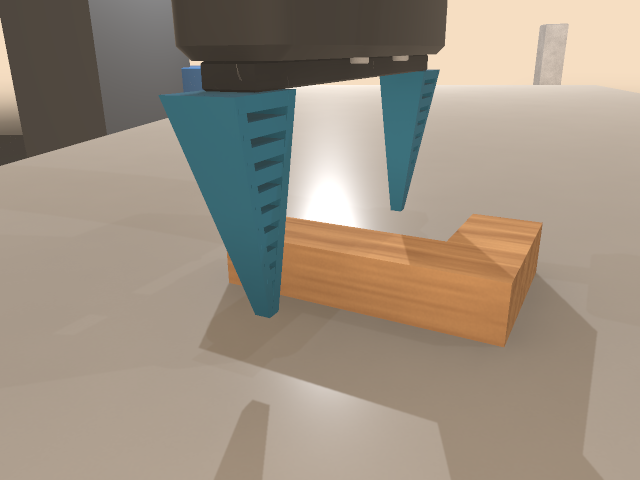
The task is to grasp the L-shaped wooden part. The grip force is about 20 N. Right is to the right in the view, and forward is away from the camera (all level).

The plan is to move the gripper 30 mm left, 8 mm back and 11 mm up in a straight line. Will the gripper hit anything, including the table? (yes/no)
no
